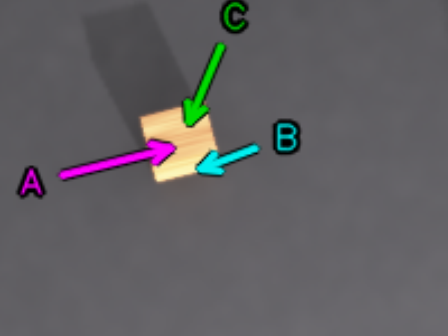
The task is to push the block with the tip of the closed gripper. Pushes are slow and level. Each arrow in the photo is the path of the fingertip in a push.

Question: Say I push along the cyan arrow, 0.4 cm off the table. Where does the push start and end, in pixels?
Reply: From (255, 148) to (200, 169)

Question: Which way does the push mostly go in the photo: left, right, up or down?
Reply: left

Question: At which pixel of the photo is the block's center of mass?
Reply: (180, 142)

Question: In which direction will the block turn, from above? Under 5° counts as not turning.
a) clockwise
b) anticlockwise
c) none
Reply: a
